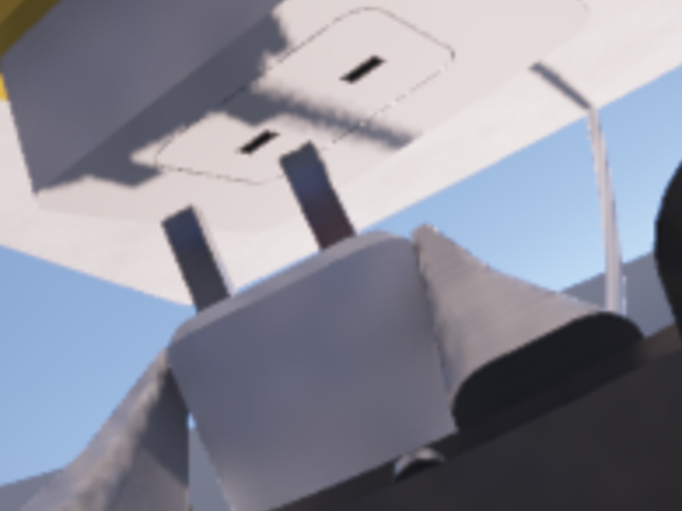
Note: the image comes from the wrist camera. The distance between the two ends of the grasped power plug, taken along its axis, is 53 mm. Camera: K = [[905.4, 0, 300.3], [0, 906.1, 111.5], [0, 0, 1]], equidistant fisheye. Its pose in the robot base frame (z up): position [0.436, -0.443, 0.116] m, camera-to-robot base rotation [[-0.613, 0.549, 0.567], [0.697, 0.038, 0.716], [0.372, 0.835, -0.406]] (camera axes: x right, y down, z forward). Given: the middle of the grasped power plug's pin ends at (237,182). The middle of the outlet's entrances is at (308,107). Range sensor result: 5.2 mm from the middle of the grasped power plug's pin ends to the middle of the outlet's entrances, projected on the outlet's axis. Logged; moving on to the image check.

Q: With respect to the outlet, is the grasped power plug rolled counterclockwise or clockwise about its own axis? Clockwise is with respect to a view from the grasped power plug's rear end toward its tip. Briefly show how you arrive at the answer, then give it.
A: Across its tip, its midline runs from (163,221) to (313,141)
Matched to the outlet, that would run from (176,223) to (303,136)
So it's rolled about 17° clockwise
Final answer: clockwise

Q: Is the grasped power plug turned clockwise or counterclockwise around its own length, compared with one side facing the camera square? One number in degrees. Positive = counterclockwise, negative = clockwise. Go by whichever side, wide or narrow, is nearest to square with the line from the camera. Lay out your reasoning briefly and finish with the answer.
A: Across its tip, its midline runs from (163,221) to (313,141)
Square to the camera, that would run from (157,217) to (316,146)
So it's rolled about 13° counterclockwise
Final answer: +13

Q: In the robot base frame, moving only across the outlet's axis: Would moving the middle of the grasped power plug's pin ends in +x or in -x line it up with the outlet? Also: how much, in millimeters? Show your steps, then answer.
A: Move right ≈ 15.3 mm, along [-0.75, 0.66, 0.00]
Move away from the camera ≈ -4.5 mm, along [0.66, 0.75, 0.00]
x: 15.3 × -0.75 + -4.5 × 0.66 = -14.4 mm
Final answer: -x, 14.4 mm

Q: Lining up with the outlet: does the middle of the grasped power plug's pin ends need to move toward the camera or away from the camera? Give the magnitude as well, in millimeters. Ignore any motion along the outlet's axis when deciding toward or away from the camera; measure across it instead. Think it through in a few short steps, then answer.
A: Tip at (237,182), outlet at (308,107)
Gap along the axis ≈ 5.2 mm
Pushed straight in, it lands at (226,154)
Its miss has a component of 11.3 px away from the camera
Scale that way ≈ 2.49 px/mm
Offset = 11.3 / 2.49 = 4.5 mm
Final answer: toward, 4.5 mm

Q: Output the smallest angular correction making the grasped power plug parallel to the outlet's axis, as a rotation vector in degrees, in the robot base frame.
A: [3, 0, 0]

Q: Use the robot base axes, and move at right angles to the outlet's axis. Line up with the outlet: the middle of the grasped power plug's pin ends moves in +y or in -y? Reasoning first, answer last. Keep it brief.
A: Move right ≈ 15.3 mm, along [-0.75, 0.66, 0.00]
Move away from the camera ≈ -4.5 mm, along [0.66, 0.75, 0.00]
y: 15.3 × 0.66 + -4.5 × 0.75 = 6.7 mm
Final answer: +y

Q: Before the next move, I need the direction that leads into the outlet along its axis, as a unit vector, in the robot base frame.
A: [0.00, 0.00, -1.00]

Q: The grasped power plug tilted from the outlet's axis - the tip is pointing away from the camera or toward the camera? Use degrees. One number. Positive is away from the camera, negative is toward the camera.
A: -3

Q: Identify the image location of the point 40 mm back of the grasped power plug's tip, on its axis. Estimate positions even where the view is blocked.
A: (340,410)

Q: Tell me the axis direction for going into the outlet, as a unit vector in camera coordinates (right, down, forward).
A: [-0.37, -0.83, 0.41]

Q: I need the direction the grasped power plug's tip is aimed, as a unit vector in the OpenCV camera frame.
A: [-0.41, -0.84, 0.36]

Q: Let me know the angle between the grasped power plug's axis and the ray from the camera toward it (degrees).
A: 71°

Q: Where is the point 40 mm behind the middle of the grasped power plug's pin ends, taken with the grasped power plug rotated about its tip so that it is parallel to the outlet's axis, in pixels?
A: (331,412)
